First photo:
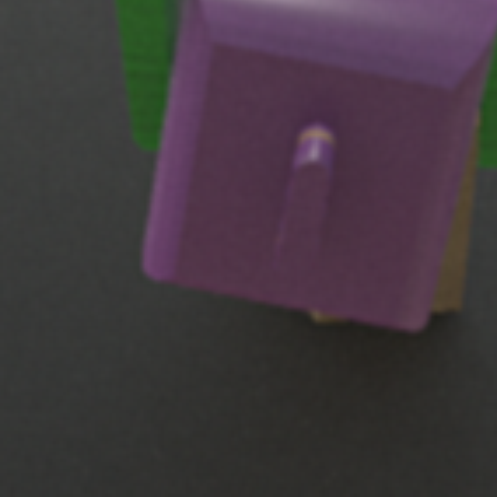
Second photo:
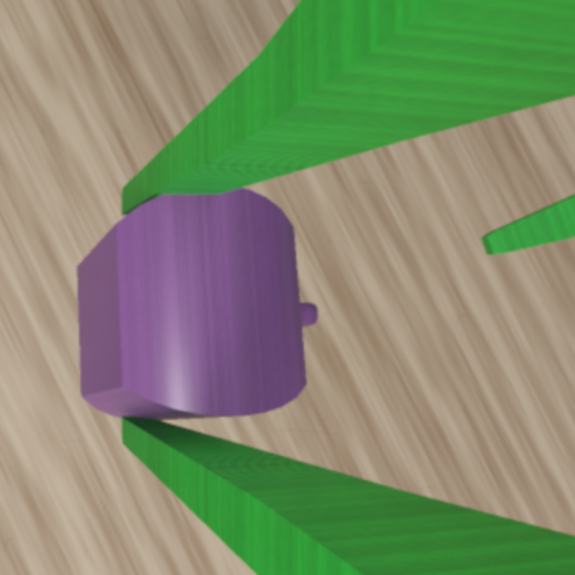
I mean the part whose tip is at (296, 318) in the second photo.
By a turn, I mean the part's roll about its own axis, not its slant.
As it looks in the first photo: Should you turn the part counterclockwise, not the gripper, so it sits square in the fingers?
Yes
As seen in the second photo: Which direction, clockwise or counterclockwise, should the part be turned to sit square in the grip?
Clockwise
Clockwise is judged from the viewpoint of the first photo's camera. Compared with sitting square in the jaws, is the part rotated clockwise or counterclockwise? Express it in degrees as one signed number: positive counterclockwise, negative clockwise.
-9
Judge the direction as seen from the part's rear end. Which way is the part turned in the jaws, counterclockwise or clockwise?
Counterclockwise
